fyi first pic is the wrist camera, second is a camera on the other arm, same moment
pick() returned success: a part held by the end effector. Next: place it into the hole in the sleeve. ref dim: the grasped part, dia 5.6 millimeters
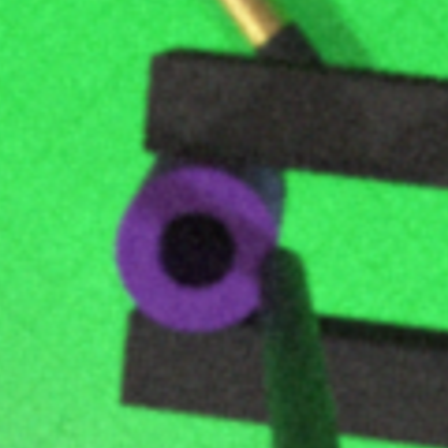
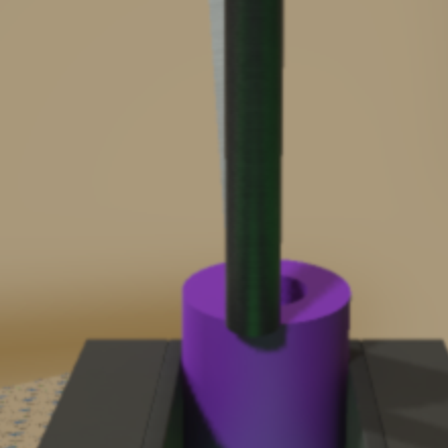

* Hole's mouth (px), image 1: [196, 250]
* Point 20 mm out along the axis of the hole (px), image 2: [268, 108]
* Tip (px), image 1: [281, 271]
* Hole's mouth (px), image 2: [266, 289]
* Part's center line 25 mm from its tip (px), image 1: [287, 314]
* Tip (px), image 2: [253, 323]

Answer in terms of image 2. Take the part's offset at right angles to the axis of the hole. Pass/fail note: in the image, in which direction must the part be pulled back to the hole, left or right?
Right

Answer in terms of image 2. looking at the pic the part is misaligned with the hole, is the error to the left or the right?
to the left

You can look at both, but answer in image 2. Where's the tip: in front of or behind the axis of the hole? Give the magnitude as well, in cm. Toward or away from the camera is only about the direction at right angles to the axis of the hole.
0.95 cm in front

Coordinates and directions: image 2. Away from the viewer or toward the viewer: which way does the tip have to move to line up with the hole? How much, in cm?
0.95 cm away
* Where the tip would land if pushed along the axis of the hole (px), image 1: [281, 271]
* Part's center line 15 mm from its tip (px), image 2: [253, 184]

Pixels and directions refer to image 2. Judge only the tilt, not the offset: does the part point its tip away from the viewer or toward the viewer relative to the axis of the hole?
Away
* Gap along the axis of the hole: 0.03 cm
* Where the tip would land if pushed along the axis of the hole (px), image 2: [252, 326]
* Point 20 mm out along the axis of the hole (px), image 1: [185, 280]
